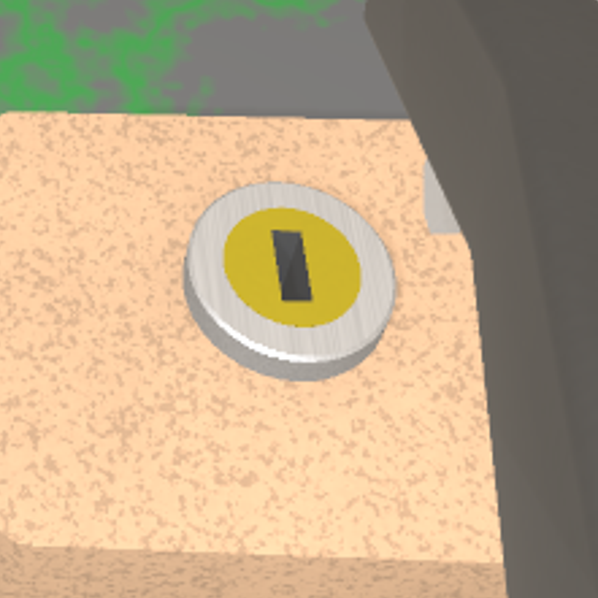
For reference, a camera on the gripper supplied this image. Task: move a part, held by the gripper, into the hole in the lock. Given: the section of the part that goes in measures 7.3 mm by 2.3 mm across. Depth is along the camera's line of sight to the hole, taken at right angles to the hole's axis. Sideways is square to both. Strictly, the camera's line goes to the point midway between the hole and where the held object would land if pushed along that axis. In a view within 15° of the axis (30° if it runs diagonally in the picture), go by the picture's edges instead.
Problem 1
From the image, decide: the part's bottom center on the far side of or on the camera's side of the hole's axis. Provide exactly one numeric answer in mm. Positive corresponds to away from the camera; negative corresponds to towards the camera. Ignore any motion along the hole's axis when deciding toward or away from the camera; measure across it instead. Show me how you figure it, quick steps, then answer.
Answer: Bottom at [440, 223], hole at [291, 265]
Gap along the axis ≈ 21.6 mm
Pushed straight in, it lands at [384, 347]
Its miss has a component of 37.9 px towards the camera
Scale that way ≈ 8.85 px/mm
Offset = 37.9 / 8.85 = 4.3 mm
Final answer: -4.3

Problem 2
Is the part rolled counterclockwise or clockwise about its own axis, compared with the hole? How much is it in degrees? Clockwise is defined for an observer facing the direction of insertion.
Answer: Counterclockwise, 3°

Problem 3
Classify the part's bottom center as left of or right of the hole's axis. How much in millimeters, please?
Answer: Right, 10.4 mm
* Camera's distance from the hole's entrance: 16.5 cm
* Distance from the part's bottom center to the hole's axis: 11.3 mm
